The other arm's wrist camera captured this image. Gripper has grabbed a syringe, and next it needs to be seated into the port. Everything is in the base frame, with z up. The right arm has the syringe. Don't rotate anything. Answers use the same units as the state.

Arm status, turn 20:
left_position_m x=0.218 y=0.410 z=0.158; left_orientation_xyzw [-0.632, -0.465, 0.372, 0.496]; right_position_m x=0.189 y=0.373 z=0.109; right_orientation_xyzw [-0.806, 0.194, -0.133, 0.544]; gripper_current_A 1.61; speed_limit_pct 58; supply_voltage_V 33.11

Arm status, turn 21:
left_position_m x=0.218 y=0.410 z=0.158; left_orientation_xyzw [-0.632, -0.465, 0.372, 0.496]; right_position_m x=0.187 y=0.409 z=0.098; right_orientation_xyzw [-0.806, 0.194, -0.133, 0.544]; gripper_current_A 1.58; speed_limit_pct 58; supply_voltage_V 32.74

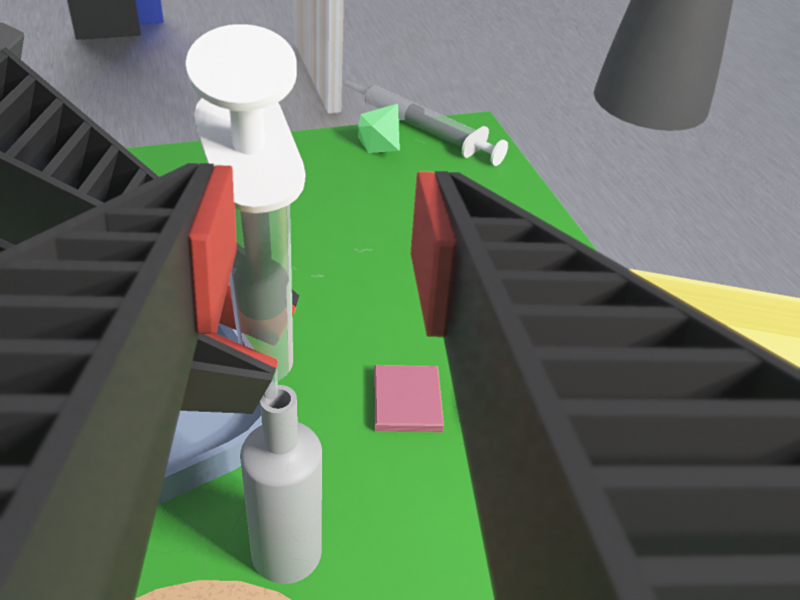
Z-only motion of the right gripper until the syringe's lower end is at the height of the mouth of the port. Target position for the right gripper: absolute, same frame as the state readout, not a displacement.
x=0.187 y=0.409 z=0.095
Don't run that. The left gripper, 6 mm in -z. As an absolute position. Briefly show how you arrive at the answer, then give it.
Now at x=0.218 y=0.410 z=0.158
Move by x=0.000 y=0.000 z=-0.006
x: 0.218 + 0.000 = 0.218
y: 0.410 + 0.000 = 0.410
z: 0.158 - 0.006 = 0.152
Answer: x=0.218 y=0.410 z=0.152
